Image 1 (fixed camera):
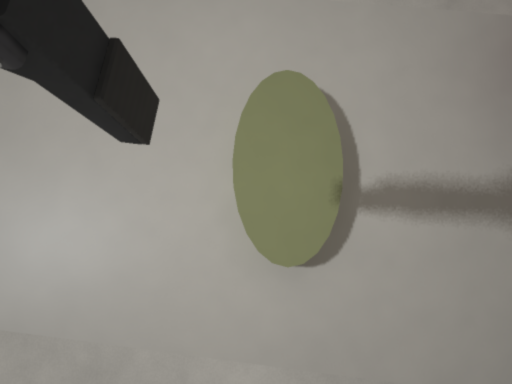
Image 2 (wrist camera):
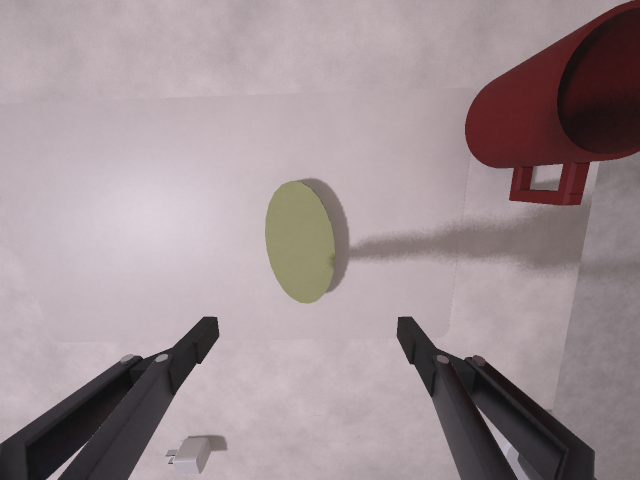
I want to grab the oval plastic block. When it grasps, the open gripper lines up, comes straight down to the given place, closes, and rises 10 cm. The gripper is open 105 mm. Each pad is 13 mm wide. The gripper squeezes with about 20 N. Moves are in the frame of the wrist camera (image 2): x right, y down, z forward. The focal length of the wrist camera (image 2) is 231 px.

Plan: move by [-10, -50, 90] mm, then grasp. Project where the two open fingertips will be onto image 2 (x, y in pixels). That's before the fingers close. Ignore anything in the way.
[248, 241] and [355, 240]

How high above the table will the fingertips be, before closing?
7 mm

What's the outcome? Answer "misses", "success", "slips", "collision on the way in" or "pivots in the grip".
success

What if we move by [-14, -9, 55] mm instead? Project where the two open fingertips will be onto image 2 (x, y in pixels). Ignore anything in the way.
[231, 291] and [358, 290]

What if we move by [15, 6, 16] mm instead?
[252, 325] and [412, 325]

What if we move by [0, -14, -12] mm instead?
[208, 309] and [404, 309]

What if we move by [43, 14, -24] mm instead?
[284, 373] and [503, 374]
